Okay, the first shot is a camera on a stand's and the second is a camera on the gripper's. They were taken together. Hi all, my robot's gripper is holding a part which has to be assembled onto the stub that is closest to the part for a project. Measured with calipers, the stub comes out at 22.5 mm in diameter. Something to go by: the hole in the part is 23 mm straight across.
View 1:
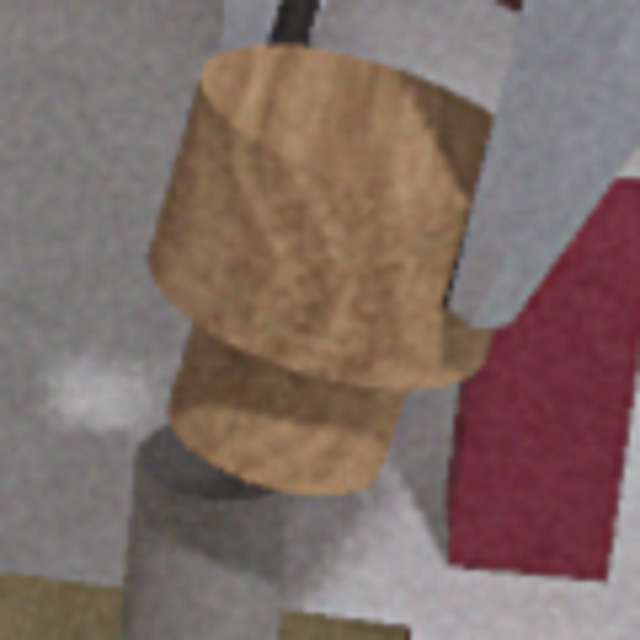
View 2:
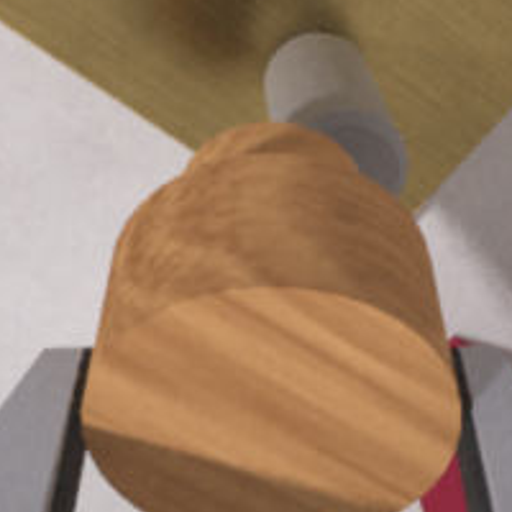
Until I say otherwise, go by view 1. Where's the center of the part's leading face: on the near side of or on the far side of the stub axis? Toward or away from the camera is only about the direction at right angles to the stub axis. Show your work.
View 1: leading end at [274, 438], stub at [216, 448]
View 2: leading end at [271, 198], stub at [346, 174]
Let g be the gap along the axis, d the offset away from view 1's camera, and s the offset to the right in view 1
s ≈ 7.7 mm
In view 1 it looks 2.0 mm out along the axis: 0.88 g + 0.47 d = 2.0
In view 2 it looks -13.0 mm across the axis (right is positive): 0.6 d - 0.8 s = -13.0
Solving: g = 8.4 mm, d = -11.4 mm
Final answer: near side
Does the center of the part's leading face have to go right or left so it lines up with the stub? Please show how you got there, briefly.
Leading end at [274, 438], stub at [216, 448]
Gap along the axis ≈ 8.4 mm
Pushed straight on, it lands at [268, 493]
Its miss has a component of 55.8 px right
Scale that way ≈ 7.26 px/mm
Offset = 55.8 / 7.26 = 7.7 mm
Final answer: left
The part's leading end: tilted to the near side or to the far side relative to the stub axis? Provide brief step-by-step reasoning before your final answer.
If it were straight, the part would be seen about 62° from end-on
It's seen about 65° from end-on
Its tail end leans 65 - 62 = 3° to the far side, so its leading end points to the near side
Final answer: near side
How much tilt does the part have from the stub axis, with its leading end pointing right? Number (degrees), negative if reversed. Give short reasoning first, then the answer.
Leading end at [274, 438]
30 mm back along its center line: [336, 241]
If it were straight, that would be at [295, 237]
The difference has a component of 40.9 px right
At about 7.53 px/mm, that's 40.9 / 7.53 = 5.4 mm
Its tail end leans asin(5.4 / 30) = 10° that way, so its leading end points left
Final answer: -10
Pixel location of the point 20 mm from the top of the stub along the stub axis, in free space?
[230, 318]
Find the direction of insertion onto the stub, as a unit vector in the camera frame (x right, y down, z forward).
[-0.10, 0.92, 0.38]
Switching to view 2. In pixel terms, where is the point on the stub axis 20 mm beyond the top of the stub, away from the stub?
[365, 231]
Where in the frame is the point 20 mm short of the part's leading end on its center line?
[271, 280]
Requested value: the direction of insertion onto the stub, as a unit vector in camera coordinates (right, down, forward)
[-0.07, -0.37, 0.93]
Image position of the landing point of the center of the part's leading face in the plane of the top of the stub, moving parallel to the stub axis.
[267, 175]
